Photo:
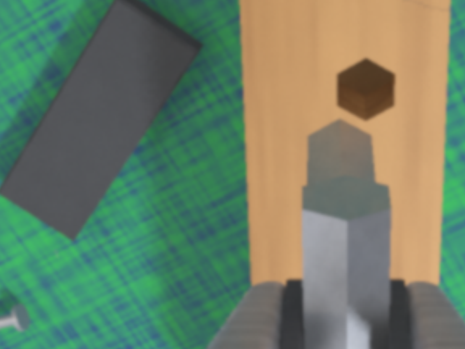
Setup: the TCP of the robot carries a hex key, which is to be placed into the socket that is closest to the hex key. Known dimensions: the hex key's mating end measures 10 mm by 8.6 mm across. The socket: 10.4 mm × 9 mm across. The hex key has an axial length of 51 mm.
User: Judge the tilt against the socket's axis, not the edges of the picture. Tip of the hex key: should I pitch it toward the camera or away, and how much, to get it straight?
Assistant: Away, 2.5°
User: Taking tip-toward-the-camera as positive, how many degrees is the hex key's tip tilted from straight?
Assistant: 2.5 degrees
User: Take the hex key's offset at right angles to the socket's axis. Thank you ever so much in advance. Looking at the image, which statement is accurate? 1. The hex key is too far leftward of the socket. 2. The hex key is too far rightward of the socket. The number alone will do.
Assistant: 1
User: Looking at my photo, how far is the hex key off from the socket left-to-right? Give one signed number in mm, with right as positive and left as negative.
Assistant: -4.0 mm
